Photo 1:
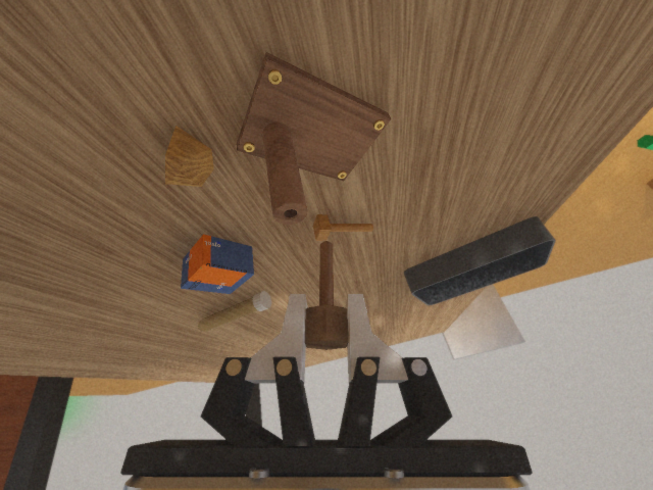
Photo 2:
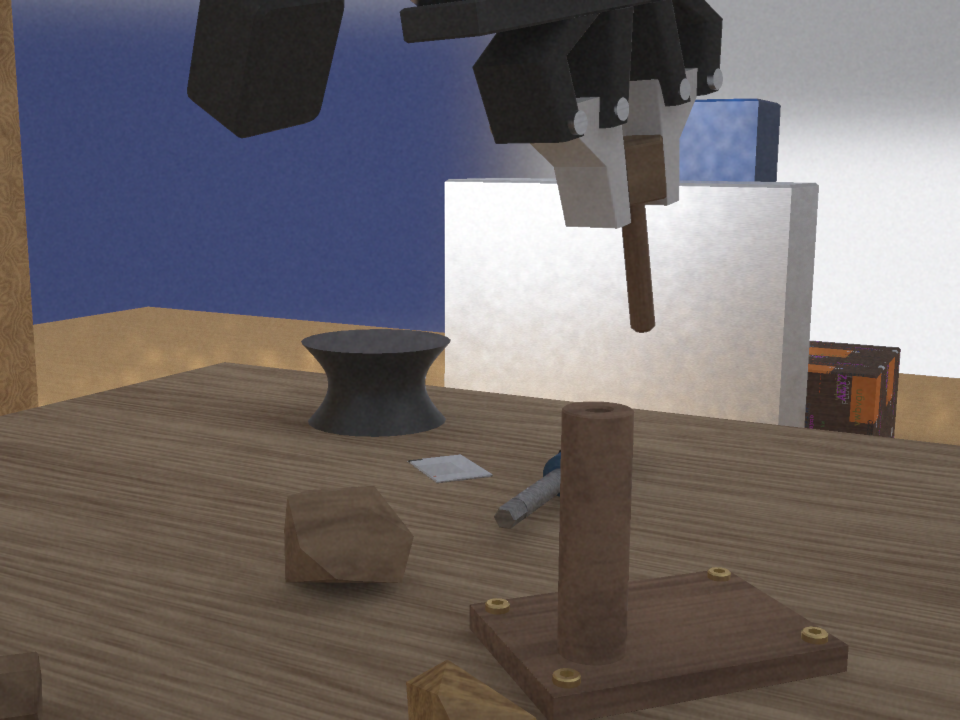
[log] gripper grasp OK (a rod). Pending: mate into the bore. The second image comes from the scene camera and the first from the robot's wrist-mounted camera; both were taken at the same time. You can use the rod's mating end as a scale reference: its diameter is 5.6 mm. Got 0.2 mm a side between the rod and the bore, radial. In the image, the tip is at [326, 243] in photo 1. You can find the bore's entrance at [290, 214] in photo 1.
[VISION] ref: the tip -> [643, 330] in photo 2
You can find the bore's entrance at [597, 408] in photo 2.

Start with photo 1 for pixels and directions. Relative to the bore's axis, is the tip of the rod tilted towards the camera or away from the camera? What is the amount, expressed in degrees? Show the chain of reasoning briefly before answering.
Tip at [326, 243]
30 mm back along its center line: [326, 310]
If it were straight, that would be at [342, 308]
The difference has a component of 0.5 px towards the camera
At about 0.78 px/mm, that's 0.5 / 0.78 = 0.6 mm
Its tail end leans asin(0.6 / 30) = 1° that way, so its tip points away from the camera
=> away, 1°
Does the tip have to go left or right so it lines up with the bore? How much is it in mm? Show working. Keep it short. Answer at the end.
Tip at [326, 243], bore at [290, 214]
Gap along the axis ≈ 16.4 mm
Pushed straight in, it lands at [319, 214]
Its miss has a component of 28.2 px right
Scale that way ≈ 2.17 px/mm
Offset = 28.2 / 2.17 = 13.0 mm
=> left, 13.0 mm
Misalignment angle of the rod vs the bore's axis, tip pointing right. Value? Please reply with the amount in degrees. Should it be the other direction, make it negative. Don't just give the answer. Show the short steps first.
Tip at [326, 243]
30 mm back along its center line: [326, 310]
If it were straight, that would be at [342, 308]
The difference has a component of 15.9 px left
At about 2.63 px/mm, that's 15.9 / 2.63 = 6.0 mm
Its tail end leans asin(6.0 / 30) = 12° that way, so its tip points right
=> 12
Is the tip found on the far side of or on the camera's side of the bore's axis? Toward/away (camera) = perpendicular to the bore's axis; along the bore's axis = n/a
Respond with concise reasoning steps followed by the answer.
Photo 1: tip at [326, 243], bore at [290, 214]
Photo 2: tip at [643, 330], bore at [597, 408]
Let g be the gap along the axis, d the offset away from photo 1's camera, and s the offset to the right in photo 1
s ≈ 13.0 mm
In photo 1 it looks 14.7 mm out along the axis: 0.79 g + 0.62 d - 0.04 s = 14.7
In photo 2 it looks 18.1 mm out along the axis: 0.98 g - 0.11 d + 0.19 s = 18.1
Solving: g = 16.4 mm, d = 3.7 mm
=> far side
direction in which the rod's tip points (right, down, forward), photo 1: [0.00, -0.85, 0.52]
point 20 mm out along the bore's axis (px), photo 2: [600, 319]
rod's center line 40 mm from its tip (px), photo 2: [627, 154]
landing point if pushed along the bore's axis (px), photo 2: [640, 401]
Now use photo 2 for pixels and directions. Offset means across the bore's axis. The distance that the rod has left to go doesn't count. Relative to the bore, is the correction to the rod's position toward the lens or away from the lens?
Toward the lens
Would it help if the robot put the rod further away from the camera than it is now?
No
